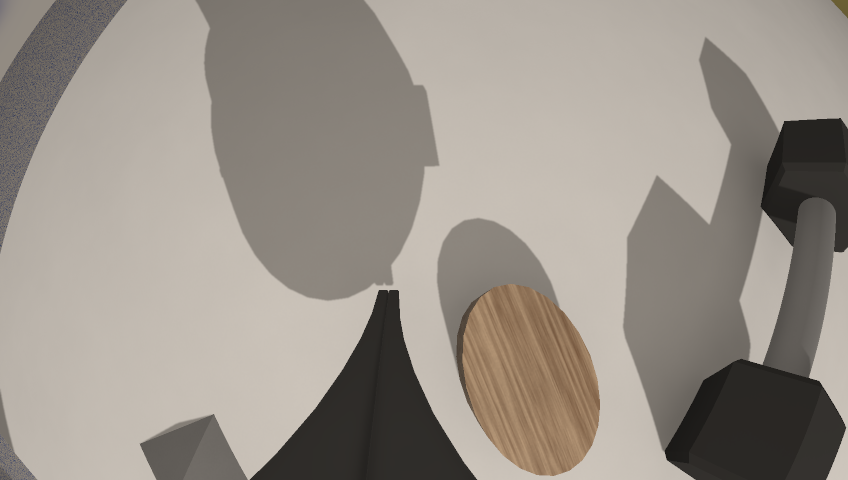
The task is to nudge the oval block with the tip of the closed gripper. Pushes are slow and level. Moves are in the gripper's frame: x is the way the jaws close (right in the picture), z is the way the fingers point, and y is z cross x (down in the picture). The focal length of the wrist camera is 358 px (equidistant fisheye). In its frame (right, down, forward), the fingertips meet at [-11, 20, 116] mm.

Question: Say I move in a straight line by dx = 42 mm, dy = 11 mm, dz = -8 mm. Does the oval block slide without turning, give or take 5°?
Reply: No.

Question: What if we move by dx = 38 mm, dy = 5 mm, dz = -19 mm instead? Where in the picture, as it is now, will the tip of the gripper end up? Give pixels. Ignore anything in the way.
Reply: [514, 342]
